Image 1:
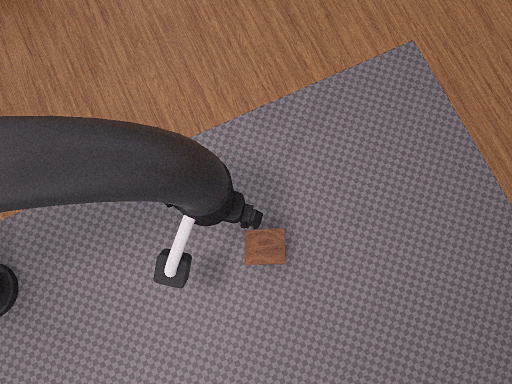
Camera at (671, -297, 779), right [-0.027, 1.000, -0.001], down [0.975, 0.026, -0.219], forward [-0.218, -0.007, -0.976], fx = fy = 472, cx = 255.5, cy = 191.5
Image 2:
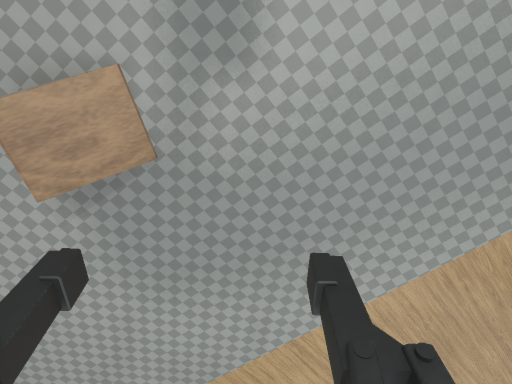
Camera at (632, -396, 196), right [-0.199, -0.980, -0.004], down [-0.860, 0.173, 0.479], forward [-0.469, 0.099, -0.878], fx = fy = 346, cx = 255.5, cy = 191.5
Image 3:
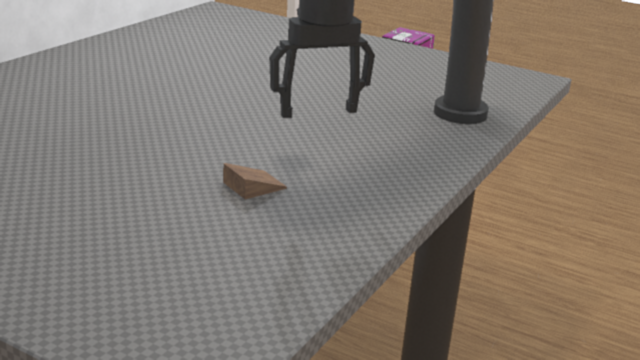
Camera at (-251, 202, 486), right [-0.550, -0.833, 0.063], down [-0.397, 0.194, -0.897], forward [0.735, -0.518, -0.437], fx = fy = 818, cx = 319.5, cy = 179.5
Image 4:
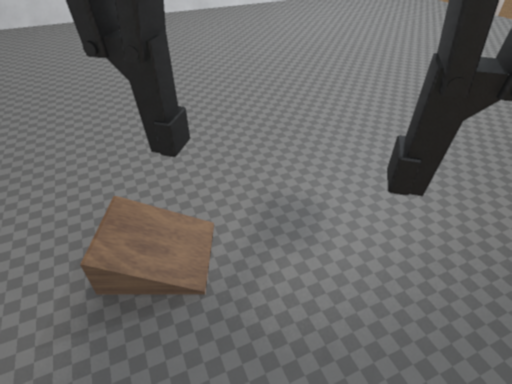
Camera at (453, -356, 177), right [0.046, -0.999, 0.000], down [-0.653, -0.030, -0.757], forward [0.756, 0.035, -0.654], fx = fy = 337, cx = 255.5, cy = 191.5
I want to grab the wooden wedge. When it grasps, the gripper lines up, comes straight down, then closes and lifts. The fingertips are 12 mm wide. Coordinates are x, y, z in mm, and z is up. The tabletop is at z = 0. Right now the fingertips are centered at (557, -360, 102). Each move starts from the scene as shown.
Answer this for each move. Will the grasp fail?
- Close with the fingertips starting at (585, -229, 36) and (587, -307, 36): Yes
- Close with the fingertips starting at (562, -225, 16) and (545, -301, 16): Yes
